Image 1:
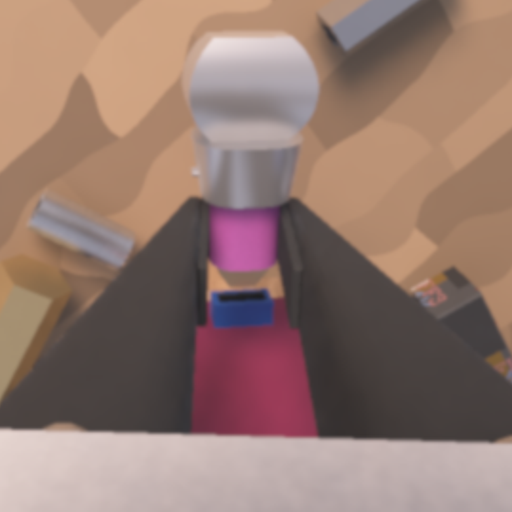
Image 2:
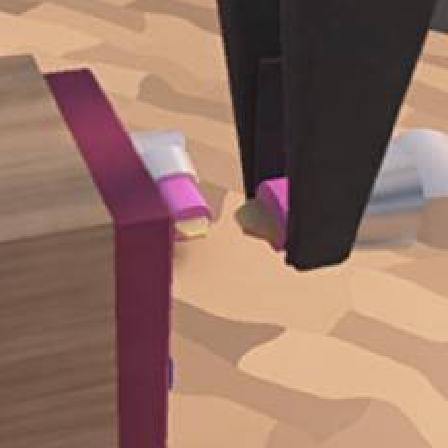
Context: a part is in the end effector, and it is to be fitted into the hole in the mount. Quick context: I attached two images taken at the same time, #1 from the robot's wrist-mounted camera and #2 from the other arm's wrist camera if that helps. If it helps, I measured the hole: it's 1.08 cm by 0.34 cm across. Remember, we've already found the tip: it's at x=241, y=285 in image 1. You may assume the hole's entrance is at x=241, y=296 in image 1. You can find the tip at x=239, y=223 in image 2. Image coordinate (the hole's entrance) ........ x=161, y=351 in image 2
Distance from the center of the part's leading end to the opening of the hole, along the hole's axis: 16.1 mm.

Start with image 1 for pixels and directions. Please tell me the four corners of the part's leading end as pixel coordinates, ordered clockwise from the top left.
x=228, y=284, x=253, y=283, x=255, y=286, x=229, y=287
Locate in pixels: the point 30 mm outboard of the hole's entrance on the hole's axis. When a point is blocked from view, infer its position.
x=245, y=181
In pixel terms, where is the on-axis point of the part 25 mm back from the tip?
x=245, y=170
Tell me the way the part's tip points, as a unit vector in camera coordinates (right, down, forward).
[0.00, 0.94, 0.33]
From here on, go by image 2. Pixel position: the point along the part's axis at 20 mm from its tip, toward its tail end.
x=336, y=205
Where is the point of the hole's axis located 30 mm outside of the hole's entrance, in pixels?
x=301, y=321
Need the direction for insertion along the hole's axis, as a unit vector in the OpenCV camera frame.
[-0.95, 0.20, -0.26]
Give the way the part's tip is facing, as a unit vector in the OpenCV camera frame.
[-0.94, 0.21, -0.25]
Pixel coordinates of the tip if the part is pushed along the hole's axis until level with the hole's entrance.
x=156, y=237
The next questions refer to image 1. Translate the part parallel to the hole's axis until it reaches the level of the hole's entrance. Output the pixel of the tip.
x=239, y=353
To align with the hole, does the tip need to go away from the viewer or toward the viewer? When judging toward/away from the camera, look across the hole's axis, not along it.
away
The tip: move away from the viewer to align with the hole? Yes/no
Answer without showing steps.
yes
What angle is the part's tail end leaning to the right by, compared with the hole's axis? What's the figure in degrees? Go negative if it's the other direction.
-0.1
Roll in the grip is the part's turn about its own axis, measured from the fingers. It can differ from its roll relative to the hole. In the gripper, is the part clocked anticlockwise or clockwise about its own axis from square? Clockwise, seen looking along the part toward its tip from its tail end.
anticlockwise
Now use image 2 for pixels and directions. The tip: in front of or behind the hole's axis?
in front
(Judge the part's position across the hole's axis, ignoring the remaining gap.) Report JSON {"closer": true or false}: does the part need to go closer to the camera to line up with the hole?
{"closer": false}
